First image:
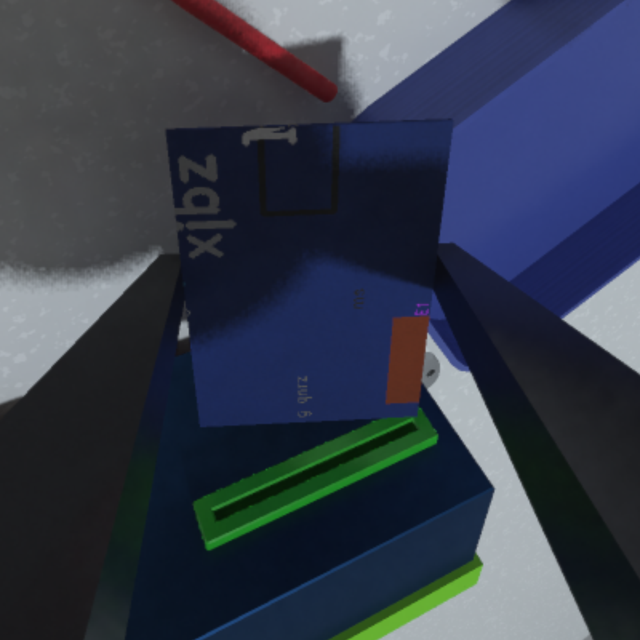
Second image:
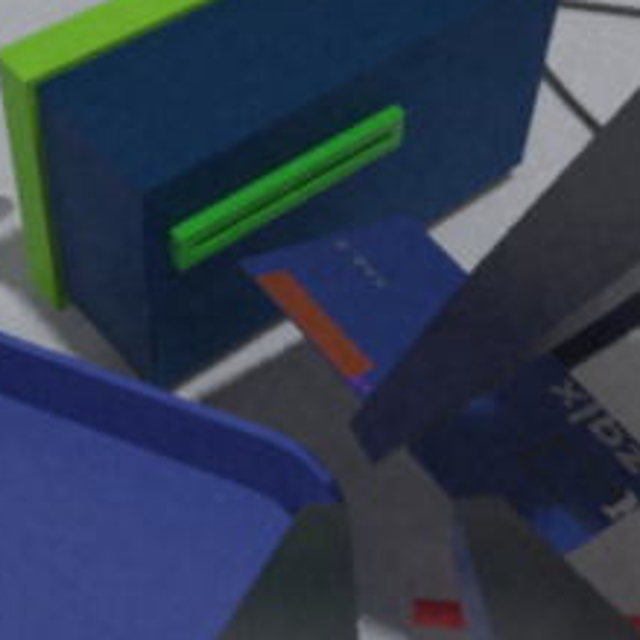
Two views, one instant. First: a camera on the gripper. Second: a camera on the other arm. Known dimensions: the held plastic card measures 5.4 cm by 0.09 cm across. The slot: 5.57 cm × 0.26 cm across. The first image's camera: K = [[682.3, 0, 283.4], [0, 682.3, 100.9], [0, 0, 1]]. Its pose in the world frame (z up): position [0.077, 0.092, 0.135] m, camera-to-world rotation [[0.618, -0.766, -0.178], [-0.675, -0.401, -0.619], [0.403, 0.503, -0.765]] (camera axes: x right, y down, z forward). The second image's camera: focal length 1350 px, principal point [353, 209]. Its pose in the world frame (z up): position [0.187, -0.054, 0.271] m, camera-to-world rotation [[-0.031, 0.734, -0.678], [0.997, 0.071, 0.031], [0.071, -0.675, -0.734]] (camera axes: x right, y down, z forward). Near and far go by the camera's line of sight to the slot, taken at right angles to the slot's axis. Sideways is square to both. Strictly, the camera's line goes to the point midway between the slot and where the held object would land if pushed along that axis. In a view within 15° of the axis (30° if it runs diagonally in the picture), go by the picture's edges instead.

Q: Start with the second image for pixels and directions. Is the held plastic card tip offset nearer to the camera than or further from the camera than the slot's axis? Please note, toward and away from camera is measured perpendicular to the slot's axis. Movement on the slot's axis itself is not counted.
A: further
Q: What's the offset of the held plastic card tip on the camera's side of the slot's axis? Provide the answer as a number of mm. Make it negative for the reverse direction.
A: -5.5
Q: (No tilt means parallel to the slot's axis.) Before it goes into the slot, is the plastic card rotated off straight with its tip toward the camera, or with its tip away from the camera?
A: It's rotated with its tip toward the camera.
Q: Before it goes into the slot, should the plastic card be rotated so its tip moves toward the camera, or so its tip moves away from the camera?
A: It should be rotated so its tip moves away from the camera.
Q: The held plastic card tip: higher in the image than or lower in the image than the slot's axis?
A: lower
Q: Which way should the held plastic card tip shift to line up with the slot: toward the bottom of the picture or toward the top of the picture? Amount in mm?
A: up, 3.2 mm
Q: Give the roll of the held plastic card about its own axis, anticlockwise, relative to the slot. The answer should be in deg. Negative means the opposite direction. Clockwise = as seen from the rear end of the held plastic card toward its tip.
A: -21
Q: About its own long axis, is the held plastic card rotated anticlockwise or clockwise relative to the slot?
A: clockwise
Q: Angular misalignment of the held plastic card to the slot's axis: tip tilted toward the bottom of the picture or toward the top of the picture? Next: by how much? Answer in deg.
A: up, 3°
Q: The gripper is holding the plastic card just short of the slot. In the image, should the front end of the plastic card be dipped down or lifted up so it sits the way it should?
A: down
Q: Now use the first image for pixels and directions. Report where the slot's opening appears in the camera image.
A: [320, 467]
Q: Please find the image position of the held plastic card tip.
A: [309, 420]
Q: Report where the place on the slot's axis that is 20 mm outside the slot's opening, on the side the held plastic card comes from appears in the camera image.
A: [322, 421]
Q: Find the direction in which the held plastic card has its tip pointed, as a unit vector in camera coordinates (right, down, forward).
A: [0.02, 0.87, 0.49]
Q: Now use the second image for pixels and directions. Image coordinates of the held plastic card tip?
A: [328, 236]
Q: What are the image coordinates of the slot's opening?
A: [297, 188]
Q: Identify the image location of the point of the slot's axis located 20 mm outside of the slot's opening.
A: [357, 242]
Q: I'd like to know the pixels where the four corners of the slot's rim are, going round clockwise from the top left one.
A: [195, 243], [391, 131], [390, 139], [196, 251]
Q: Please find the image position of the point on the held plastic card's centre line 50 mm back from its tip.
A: [481, 396]
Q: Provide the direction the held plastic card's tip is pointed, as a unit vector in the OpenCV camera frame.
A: [-0.63, -0.64, 0.43]
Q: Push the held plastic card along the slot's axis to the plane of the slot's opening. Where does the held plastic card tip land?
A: [297, 207]
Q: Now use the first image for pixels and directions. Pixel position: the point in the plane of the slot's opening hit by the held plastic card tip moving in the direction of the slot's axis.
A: [308, 444]
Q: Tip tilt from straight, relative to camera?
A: 4° toward the camera.
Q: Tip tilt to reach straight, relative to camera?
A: 4° away from the camera.
